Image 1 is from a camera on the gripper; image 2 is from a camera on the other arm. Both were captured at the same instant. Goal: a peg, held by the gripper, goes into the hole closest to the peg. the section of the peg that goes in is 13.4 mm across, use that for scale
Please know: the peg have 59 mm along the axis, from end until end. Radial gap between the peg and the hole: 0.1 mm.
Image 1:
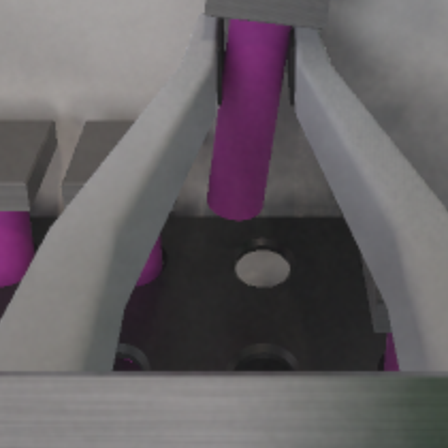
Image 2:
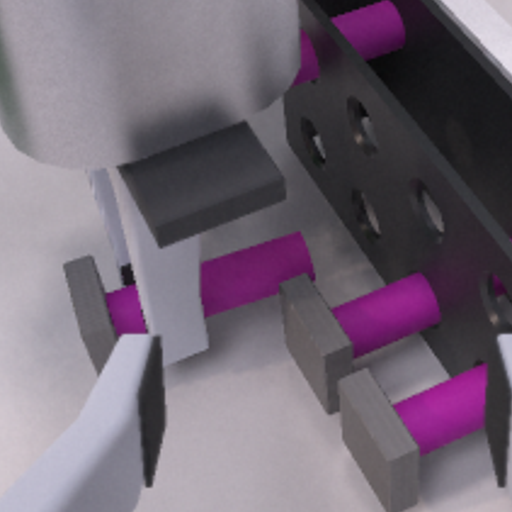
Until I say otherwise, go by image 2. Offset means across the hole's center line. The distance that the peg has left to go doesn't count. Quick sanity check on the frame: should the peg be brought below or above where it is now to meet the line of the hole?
Above
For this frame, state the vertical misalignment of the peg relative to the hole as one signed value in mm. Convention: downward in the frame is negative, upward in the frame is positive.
-4 mm
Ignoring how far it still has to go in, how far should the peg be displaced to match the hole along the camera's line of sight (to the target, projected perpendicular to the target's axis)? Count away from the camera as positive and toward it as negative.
+6 mm
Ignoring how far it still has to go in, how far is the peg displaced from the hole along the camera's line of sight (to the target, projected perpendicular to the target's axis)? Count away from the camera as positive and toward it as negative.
-6 mm
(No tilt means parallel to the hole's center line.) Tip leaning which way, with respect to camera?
Toward the camera.
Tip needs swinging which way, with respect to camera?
Away from the camera.
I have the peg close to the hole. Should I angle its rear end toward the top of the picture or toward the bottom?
Bottom
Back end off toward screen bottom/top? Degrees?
Toward screen top, 4°
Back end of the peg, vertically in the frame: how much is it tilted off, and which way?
4°, up
